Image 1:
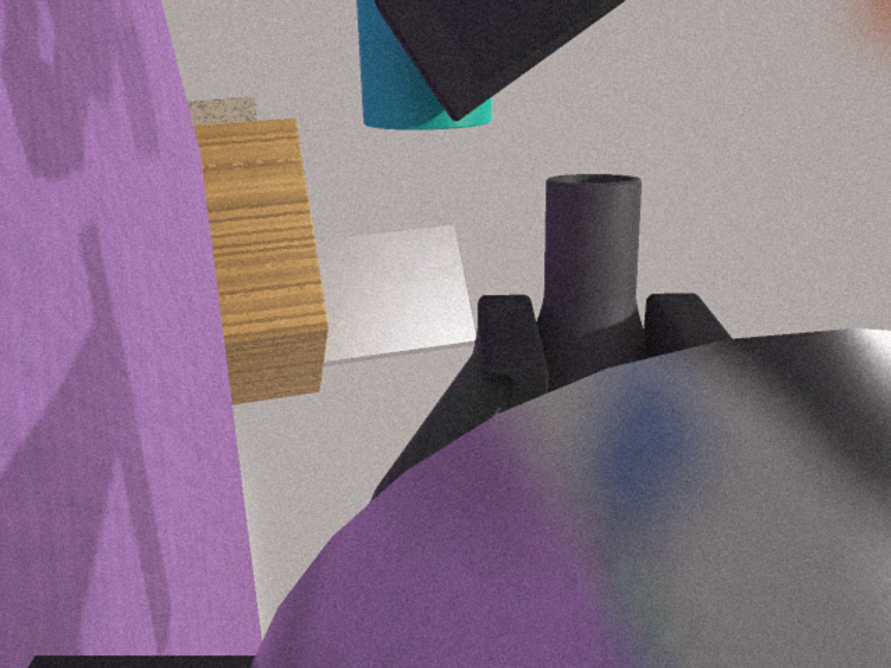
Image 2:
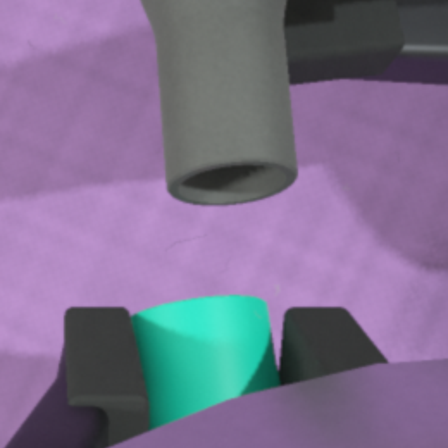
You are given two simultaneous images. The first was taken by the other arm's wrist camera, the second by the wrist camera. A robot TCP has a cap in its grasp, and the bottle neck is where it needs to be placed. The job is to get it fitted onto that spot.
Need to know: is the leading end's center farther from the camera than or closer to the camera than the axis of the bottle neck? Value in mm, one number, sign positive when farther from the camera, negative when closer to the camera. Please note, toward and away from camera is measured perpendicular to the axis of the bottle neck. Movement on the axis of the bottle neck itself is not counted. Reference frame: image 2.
28
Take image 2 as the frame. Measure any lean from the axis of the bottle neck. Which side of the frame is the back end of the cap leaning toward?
Right
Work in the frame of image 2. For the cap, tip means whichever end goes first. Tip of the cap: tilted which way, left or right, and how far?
4° to the left
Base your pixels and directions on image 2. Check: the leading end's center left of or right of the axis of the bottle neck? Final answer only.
left
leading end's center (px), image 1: (427, 122)
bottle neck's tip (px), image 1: (593, 178)
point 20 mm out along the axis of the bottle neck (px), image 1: (597, 56)
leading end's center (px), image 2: (194, 313)
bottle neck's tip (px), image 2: (231, 185)
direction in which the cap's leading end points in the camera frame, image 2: [-0.11, -0.97, 0.19]
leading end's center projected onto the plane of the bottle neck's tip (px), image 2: (189, 251)
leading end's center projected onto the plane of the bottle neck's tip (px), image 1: (429, 181)
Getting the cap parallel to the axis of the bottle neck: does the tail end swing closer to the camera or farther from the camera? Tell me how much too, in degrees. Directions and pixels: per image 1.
farther, 4°
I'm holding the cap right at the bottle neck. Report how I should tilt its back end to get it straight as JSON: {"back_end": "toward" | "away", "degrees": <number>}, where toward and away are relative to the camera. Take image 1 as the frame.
{"back_end": "away", "degrees": 4}
